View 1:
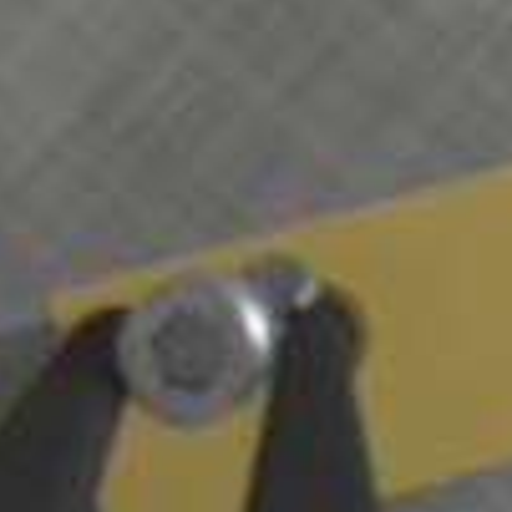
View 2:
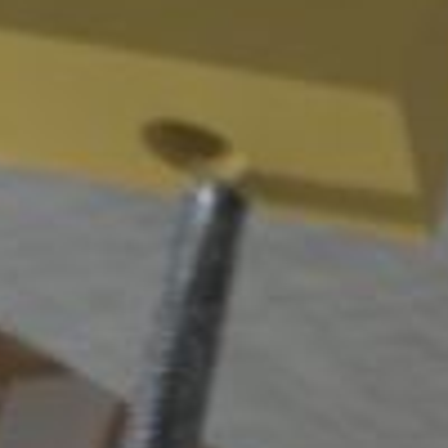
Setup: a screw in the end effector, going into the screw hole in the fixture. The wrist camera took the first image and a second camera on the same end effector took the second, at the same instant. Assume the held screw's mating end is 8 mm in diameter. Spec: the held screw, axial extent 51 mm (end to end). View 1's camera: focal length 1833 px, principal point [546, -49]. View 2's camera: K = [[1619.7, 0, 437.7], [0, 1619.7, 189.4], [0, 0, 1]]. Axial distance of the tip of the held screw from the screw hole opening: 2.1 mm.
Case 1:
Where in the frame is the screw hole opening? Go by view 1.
[314, 337]
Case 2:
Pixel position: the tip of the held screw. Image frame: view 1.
[279, 288]
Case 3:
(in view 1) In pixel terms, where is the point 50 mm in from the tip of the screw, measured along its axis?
[191, 350]
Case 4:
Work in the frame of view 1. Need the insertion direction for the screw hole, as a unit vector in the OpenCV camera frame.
[-0.13, 0.22, 0.97]
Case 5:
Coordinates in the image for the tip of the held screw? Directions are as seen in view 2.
[218, 196]
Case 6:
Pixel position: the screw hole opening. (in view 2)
[192, 149]
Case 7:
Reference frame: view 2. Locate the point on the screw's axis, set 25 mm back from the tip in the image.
[174, 391]
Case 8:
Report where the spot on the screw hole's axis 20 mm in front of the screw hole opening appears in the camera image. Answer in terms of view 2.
[130, 309]
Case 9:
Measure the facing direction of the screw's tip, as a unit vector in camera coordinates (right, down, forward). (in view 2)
[0.11, -0.81, 0.57]
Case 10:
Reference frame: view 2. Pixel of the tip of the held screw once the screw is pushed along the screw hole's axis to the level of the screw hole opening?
[224, 181]
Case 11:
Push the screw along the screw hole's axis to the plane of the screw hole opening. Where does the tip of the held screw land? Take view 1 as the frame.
[279, 289]
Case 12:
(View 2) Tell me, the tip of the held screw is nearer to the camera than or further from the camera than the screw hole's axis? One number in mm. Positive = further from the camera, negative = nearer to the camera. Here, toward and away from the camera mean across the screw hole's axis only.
4.8
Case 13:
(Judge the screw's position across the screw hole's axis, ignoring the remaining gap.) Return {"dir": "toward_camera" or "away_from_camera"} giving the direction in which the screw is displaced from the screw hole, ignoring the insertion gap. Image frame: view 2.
{"dir": "away_from_camera"}
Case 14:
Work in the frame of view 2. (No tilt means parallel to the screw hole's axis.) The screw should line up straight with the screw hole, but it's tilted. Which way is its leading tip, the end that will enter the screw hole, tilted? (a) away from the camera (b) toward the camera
a
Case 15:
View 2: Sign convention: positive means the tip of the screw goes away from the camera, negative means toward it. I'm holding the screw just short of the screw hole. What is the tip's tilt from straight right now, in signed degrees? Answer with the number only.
9
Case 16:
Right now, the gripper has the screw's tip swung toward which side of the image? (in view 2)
Left
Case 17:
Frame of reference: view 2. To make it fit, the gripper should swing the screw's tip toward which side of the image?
Right
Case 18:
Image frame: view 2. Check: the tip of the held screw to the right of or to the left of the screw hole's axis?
right
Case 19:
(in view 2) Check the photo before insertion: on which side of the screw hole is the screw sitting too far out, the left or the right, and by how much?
The right, 4.5 mm
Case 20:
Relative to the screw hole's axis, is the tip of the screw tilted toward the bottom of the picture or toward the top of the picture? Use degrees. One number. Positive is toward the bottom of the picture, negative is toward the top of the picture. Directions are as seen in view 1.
-9
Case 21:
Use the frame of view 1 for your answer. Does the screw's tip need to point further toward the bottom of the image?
Yes
